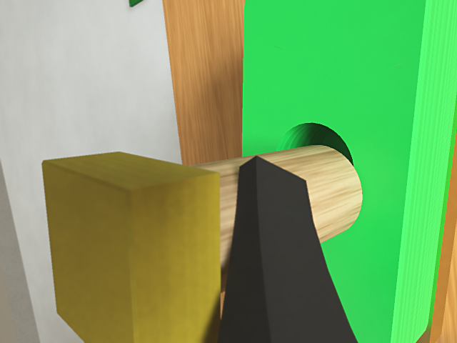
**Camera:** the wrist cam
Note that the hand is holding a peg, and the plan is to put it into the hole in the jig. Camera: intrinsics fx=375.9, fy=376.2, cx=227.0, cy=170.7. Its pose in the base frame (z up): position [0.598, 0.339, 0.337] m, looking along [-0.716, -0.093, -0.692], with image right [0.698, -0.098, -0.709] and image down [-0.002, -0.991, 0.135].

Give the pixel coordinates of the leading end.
(318, 190)

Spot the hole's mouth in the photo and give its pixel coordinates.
(310, 169)

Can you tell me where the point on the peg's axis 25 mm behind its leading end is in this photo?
(261, 209)

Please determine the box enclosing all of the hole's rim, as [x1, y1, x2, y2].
[274, 122, 354, 214]

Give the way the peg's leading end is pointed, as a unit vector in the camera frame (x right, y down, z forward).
[0.72, -0.14, 0.68]

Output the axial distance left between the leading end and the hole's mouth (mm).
0.3

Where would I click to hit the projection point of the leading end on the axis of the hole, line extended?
(309, 169)

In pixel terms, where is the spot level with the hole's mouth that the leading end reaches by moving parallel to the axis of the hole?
(318, 190)

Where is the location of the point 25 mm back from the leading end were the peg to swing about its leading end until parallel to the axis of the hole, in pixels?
(261, 208)

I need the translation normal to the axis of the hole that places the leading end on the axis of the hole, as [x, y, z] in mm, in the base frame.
[-2.3, 6.2, 0.0]

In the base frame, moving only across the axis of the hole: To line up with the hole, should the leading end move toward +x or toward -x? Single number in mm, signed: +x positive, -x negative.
-2.3

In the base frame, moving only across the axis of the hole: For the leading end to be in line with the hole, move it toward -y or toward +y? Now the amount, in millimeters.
6.2 mm +y

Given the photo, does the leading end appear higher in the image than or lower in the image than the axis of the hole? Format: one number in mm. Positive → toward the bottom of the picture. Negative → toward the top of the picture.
6.6

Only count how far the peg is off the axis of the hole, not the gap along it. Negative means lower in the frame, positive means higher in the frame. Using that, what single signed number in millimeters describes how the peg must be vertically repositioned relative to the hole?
+6.6 mm

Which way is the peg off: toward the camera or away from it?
Toward the camera, 0.7 mm.

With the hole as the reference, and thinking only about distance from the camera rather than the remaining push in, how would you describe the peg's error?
Closer to the camera than the target

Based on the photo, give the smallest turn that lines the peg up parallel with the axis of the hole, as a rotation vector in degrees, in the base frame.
[0, 1, 0]
